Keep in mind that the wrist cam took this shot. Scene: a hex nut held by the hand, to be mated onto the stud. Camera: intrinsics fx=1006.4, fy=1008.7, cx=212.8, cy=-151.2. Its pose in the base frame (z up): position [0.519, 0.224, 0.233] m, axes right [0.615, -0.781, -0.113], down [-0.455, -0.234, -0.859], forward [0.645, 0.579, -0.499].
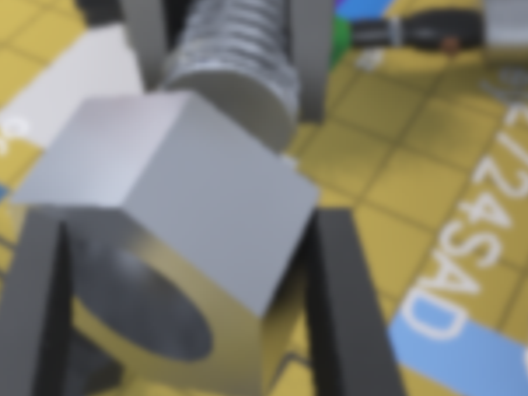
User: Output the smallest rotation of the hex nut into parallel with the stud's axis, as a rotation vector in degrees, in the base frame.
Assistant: [-2, 6, 17]

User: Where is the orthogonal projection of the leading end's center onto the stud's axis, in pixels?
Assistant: (211, 174)

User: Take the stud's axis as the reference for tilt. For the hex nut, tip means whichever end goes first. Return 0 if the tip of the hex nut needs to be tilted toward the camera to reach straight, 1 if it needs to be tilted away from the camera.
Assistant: 1

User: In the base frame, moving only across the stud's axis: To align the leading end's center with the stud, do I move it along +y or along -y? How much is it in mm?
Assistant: -y, 1 mm

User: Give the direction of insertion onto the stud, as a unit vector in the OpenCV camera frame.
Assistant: [0.17, -0.48, 0.86]

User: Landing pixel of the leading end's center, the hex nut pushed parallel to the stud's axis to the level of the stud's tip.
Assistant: (214, 132)

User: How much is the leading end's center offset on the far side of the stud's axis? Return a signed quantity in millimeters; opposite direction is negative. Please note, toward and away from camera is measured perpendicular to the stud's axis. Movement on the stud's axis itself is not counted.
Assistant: 2

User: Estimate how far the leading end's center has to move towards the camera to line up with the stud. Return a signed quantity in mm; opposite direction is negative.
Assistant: 2

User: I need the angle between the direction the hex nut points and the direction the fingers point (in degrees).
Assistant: 30°

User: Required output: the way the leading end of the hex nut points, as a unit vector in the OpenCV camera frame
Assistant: [0.45, -0.54, 0.71]

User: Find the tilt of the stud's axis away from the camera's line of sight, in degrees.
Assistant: 45°

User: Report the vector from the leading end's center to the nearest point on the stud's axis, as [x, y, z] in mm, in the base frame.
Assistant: [0.8, -1.3, 2.1]

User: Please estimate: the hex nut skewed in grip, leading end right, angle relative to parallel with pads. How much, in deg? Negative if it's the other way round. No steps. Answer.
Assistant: 27

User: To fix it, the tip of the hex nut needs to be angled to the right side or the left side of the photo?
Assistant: It needs to be angled to the left side.

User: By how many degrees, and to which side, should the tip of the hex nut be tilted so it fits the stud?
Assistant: 15° to the left

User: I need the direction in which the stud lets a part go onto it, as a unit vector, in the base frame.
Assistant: [0.88, 0.48, -0.04]

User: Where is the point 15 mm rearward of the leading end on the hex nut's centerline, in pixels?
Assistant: (142, 287)

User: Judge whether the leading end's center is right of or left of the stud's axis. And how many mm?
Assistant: left, 1 mm

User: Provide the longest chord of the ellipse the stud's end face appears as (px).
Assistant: 136 px

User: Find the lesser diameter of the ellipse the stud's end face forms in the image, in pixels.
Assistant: 99 px

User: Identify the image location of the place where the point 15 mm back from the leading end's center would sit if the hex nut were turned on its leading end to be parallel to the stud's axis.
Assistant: (177, 287)

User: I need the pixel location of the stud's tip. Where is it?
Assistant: (223, 120)

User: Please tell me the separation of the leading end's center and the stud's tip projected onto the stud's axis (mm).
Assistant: 9 mm

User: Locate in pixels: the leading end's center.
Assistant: (201, 186)
